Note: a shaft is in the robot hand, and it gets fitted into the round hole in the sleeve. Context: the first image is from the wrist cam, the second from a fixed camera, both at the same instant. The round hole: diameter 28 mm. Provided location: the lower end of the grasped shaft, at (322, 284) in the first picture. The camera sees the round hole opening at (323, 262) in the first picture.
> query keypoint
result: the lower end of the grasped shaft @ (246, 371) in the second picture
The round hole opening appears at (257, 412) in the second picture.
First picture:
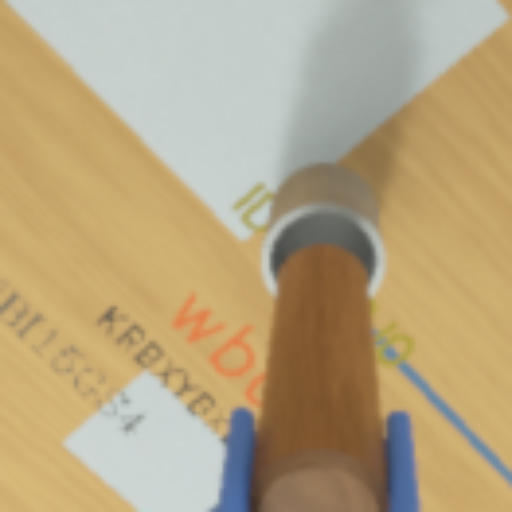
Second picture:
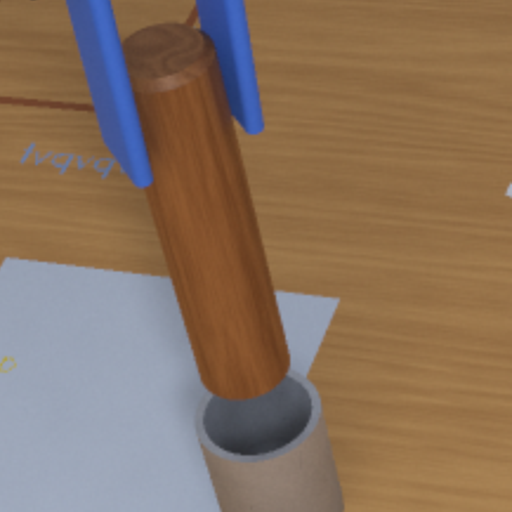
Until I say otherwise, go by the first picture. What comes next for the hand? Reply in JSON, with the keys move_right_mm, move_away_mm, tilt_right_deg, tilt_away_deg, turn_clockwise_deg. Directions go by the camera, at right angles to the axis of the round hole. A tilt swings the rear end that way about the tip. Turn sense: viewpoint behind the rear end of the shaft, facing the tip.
{"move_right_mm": 0.0, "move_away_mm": 0.0, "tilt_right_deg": 0, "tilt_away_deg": 0, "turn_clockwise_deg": 0}
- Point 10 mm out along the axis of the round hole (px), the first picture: (322, 276)
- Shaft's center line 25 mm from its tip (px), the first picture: (322, 326)
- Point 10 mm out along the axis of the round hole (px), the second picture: (250, 386)
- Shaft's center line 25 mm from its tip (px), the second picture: (227, 299)
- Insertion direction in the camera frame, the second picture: [0.16, 0.67, 0.73]
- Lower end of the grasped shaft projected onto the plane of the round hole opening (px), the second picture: (257, 412)
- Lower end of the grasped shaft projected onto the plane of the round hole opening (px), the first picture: (323, 262)
